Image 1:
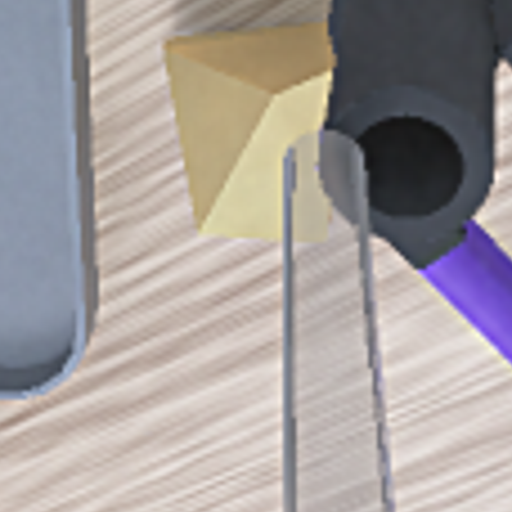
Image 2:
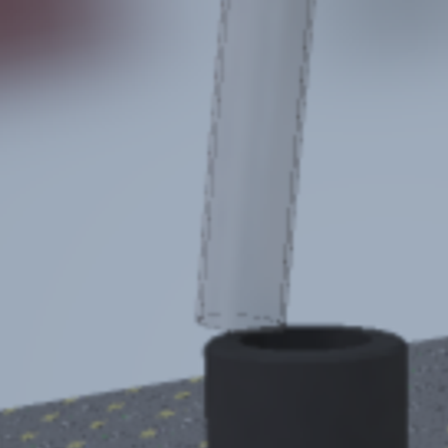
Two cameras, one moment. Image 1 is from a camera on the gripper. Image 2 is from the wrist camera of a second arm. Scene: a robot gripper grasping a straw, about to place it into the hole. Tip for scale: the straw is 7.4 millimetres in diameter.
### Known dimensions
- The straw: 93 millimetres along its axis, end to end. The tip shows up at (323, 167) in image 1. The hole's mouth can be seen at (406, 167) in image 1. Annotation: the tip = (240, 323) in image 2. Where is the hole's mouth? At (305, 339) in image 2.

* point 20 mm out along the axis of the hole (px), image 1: (395, 282)
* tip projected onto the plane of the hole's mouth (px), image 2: (240, 329)
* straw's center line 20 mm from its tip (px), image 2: (261, 77)
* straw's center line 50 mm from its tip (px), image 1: (338, 486)
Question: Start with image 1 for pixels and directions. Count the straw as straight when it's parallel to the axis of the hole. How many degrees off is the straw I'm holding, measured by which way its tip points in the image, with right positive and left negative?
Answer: -5°
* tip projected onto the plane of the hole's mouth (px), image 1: (323, 164)
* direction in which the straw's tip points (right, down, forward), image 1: [-0.09, -0.50, 0.86]
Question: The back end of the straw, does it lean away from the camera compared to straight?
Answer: No
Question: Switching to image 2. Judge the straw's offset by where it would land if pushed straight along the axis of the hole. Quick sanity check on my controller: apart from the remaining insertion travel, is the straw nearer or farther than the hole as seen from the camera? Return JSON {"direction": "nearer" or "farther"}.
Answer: {"direction": "farther"}
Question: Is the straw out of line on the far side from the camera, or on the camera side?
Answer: On the far side from the camera, 5.3 mm.
